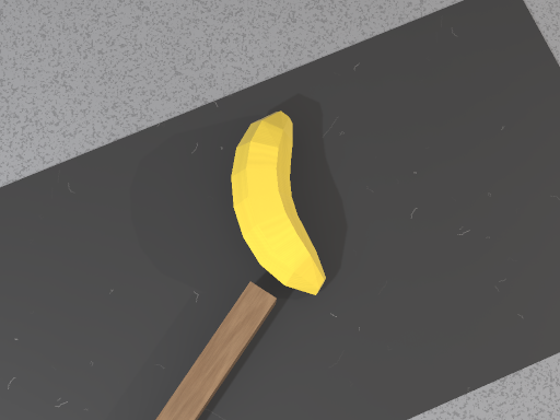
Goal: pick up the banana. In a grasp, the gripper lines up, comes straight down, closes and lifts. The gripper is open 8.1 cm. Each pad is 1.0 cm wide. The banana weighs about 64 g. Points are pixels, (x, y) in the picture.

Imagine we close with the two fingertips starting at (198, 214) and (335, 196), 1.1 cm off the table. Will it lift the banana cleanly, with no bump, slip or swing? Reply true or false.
true
